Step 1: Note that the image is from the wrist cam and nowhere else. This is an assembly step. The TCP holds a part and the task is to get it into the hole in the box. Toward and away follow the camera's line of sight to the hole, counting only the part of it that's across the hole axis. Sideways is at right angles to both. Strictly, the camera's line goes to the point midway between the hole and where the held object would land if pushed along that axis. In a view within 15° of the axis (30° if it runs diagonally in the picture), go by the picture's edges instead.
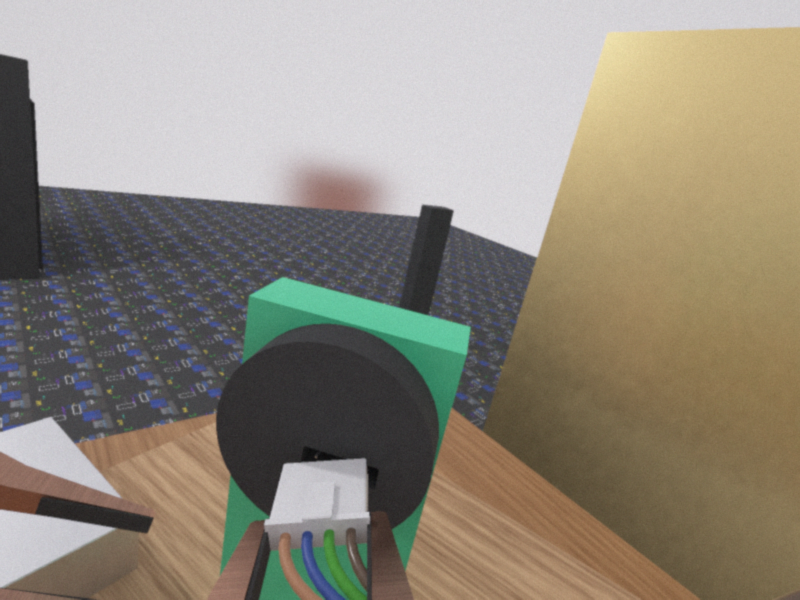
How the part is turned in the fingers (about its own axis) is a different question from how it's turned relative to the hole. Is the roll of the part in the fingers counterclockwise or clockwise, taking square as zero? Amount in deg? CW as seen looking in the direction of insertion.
0.0°
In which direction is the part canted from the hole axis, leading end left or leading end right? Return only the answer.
Left
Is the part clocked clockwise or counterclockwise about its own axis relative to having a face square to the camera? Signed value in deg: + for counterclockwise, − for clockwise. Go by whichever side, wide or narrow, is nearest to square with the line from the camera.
10.3
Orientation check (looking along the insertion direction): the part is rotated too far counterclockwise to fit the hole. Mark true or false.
True
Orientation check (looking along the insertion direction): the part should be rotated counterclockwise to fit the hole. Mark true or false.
False
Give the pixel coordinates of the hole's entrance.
(339, 467)
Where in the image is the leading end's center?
(326, 471)
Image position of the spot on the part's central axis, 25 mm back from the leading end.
(318, 530)
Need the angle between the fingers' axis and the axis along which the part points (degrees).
0.0°
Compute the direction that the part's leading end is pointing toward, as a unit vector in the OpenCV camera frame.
[-0.07, -0.30, 0.95]
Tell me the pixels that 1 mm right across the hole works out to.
2.9
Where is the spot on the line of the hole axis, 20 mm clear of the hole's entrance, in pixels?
(318, 509)
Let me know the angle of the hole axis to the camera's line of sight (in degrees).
40.9°
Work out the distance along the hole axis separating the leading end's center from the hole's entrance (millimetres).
5.1 mm
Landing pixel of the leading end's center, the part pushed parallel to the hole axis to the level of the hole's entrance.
(331, 462)
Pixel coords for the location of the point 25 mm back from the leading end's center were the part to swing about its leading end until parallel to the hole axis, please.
(295, 528)
